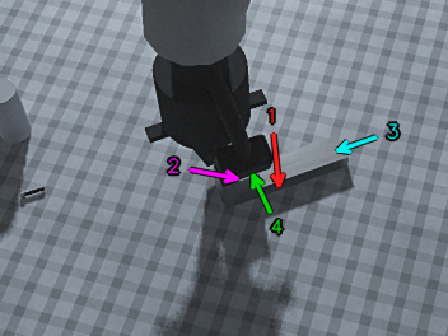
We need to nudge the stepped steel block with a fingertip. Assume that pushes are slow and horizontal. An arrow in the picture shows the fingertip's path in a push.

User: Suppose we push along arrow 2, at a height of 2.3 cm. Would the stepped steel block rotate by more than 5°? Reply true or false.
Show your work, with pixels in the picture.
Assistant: The push goes from [190, 169] to [236, 178].
In the picture, it goes mostly right.
The center of mass is at [268, 172]. Projected to the push's height, it's at [268, 166].
The push's line passes below the center of mass.
Pushing right, below the center of mass, turns it counterclockwise.
Answer: true
